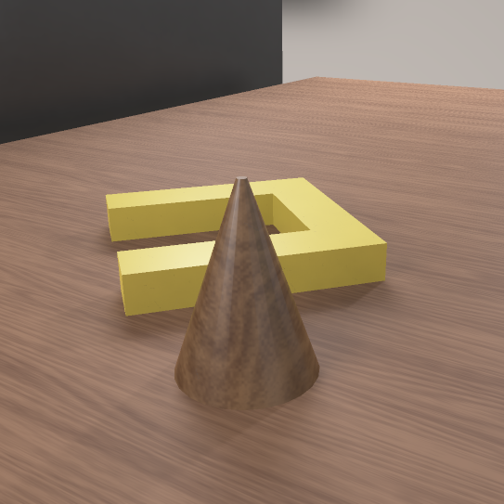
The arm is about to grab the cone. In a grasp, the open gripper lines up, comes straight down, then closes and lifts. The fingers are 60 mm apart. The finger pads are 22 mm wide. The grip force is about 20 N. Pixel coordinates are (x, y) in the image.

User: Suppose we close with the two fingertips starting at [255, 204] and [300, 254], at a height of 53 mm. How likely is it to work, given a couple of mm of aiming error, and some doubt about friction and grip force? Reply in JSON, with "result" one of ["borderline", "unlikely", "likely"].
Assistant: {"result": "unlikely"}
